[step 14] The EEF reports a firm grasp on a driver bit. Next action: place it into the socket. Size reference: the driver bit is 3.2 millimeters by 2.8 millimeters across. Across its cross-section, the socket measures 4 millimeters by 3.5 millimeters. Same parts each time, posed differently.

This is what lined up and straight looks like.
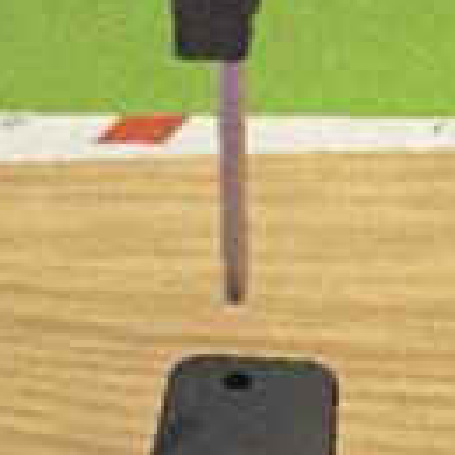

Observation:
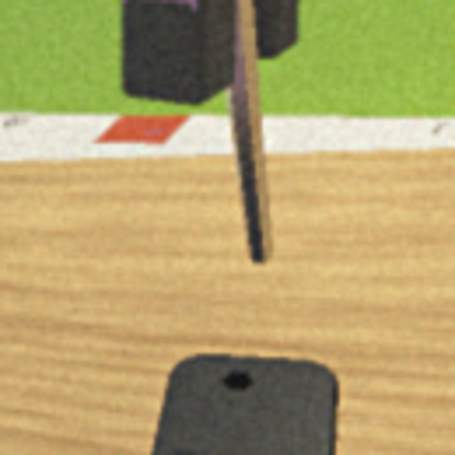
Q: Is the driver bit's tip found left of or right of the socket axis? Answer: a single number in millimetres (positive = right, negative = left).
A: 3
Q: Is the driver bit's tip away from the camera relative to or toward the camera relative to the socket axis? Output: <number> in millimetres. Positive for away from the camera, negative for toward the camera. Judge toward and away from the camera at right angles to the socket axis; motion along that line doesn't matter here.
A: -1
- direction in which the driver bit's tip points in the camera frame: [0.00, 0.54, 0.84]

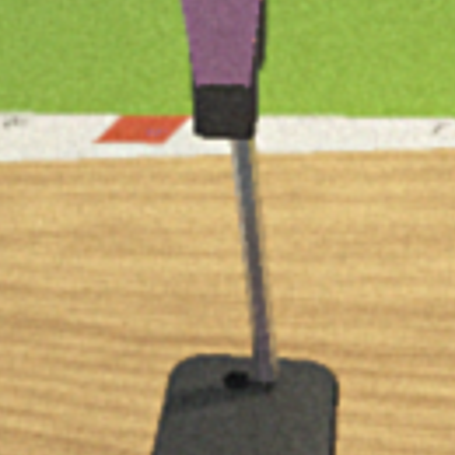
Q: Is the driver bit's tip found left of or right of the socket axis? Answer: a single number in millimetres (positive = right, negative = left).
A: 4
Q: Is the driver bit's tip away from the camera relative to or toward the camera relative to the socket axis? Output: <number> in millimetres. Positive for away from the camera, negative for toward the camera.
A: 0
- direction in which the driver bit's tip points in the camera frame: [0.09, 0.98, 0.20]

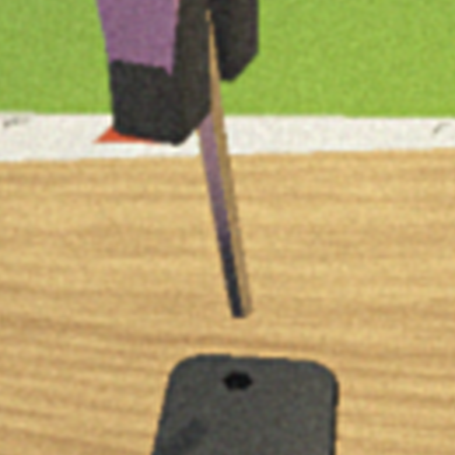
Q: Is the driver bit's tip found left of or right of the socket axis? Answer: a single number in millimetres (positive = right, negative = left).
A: 1
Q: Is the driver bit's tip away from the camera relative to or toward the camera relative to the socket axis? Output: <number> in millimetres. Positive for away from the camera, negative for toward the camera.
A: -1
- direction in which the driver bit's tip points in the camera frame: [0.04, 0.69, 0.72]

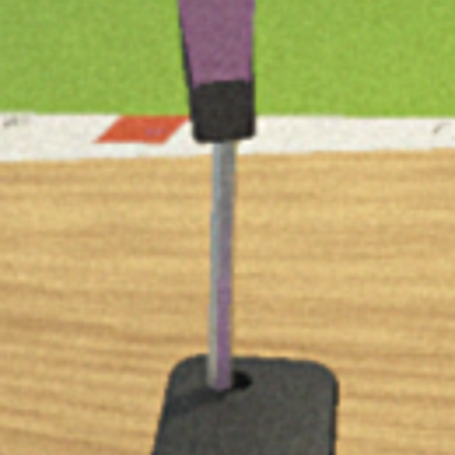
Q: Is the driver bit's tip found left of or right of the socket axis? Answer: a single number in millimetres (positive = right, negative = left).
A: -2
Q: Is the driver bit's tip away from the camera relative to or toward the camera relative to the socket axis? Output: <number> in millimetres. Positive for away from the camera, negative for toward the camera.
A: -2
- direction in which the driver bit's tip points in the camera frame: [-0.05, 0.97, 0.24]

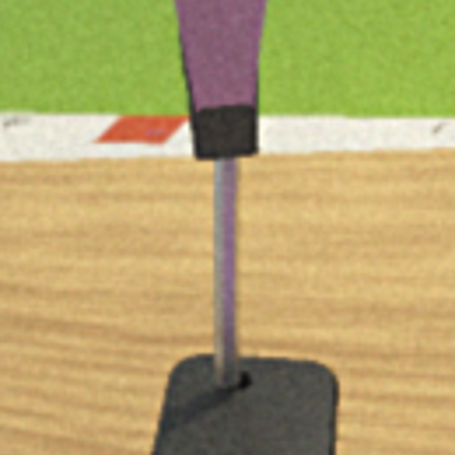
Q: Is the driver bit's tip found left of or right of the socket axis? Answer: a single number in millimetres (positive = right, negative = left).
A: -1
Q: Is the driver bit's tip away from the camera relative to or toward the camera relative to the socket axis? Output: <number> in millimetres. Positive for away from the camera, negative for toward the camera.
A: -2
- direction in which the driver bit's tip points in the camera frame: [-0.04, 0.94, 0.34]

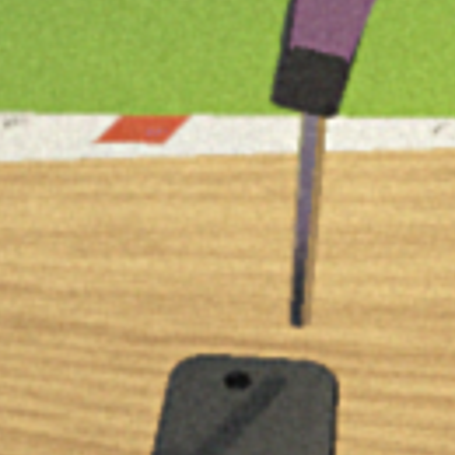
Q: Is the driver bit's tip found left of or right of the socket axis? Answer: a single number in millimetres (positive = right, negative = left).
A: 8
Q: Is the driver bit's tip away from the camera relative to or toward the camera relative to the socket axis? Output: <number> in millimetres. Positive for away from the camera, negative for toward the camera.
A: 4
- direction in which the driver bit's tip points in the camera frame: [-0.07, 0.84, 0.54]

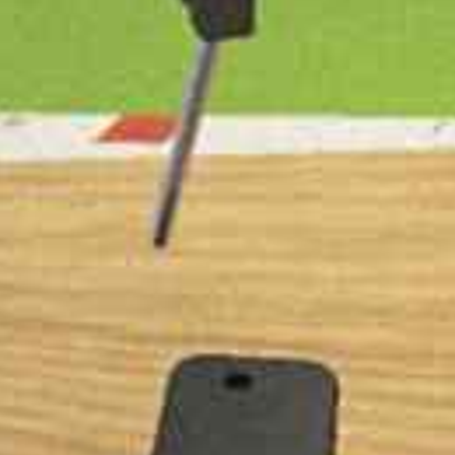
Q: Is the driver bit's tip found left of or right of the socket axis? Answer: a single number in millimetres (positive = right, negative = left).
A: -10
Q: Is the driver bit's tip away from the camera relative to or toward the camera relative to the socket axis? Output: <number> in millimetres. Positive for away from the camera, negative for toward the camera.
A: 26
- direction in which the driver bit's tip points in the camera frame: [-0.28, 0.87, 0.41]
